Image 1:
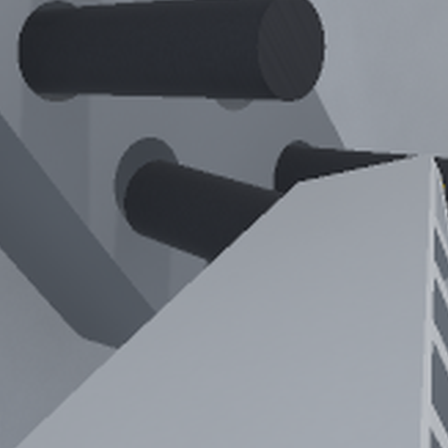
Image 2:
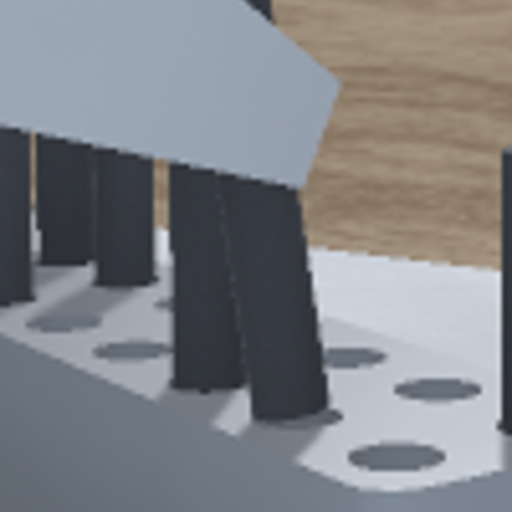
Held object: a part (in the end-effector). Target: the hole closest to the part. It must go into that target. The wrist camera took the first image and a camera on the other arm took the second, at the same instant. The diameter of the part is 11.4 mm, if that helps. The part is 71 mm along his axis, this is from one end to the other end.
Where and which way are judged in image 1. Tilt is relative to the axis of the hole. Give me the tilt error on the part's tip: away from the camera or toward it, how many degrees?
Away from the camera, 5.6°
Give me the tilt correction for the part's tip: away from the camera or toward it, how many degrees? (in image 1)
Toward the camera, 5.6°
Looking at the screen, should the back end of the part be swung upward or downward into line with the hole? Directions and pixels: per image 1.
upward
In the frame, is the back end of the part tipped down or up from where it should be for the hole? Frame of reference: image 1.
down
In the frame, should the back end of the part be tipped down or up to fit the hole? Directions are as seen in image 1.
up
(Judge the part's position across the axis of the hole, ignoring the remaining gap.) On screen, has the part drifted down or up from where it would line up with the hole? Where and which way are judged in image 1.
Down
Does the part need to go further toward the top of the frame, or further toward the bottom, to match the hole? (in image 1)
Further toward the top
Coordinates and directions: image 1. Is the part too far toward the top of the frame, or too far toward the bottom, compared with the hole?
Too far toward the bottom
